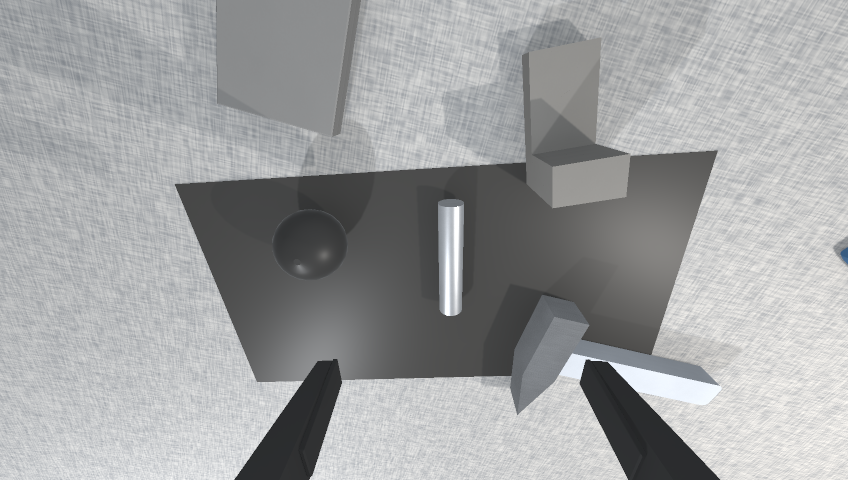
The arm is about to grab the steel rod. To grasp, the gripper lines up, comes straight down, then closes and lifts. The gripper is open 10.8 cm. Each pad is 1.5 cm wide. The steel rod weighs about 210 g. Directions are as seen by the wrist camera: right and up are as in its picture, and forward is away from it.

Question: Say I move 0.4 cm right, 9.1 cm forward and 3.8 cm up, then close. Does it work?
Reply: No

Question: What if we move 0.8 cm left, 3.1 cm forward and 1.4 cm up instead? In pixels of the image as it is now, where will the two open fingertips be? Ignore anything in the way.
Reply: (341, 322) and (538, 321)

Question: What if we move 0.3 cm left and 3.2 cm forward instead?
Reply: (350, 345) and (546, 345)

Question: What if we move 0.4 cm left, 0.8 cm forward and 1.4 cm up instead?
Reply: (337, 334) and (565, 334)

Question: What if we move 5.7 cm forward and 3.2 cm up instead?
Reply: (364, 283) and (535, 281)
